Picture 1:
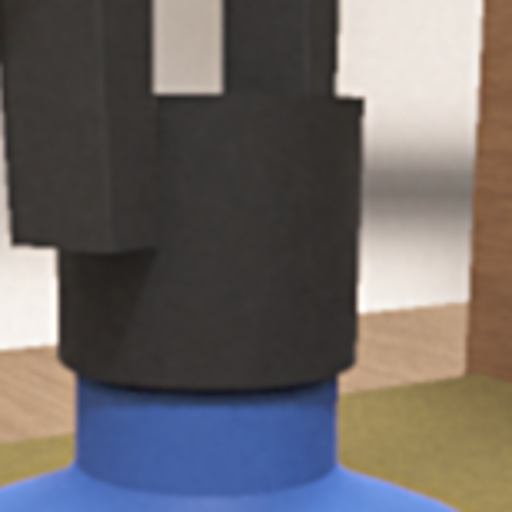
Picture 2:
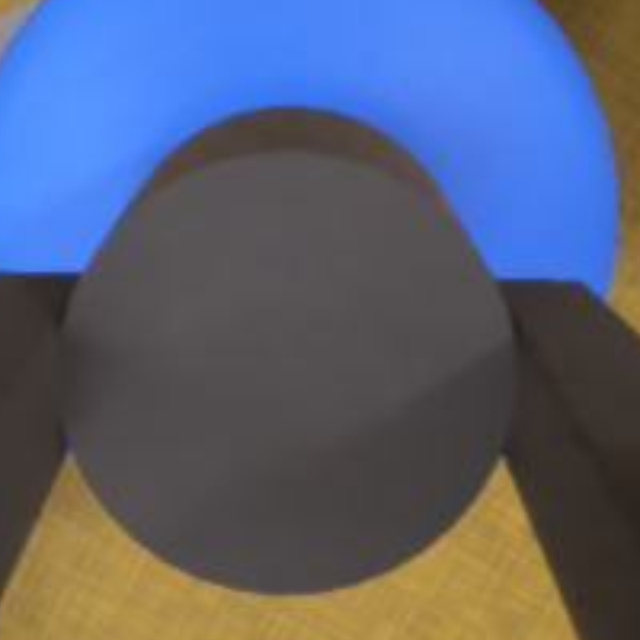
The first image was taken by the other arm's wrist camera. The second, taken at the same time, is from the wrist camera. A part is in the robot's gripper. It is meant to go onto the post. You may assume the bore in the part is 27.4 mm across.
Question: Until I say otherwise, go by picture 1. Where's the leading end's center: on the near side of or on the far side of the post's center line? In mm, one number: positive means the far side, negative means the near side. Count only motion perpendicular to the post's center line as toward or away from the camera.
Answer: 0.0
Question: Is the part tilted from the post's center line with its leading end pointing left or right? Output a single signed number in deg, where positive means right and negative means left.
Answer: 0
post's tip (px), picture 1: [206, 369]
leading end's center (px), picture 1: [207, 358]
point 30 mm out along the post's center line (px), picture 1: [208, 66]
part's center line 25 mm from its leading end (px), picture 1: [208, 107]
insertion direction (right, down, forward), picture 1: [0.00, 0.98, 0.19]
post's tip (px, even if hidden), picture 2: [290, 277]
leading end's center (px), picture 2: [290, 279]
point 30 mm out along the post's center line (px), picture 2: [288, 395]
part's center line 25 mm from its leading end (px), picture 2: [288, 374]
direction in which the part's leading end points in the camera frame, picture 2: [-0.03, -0.13, 0.99]
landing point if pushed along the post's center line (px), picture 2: [290, 276]
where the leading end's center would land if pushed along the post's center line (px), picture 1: [207, 369]
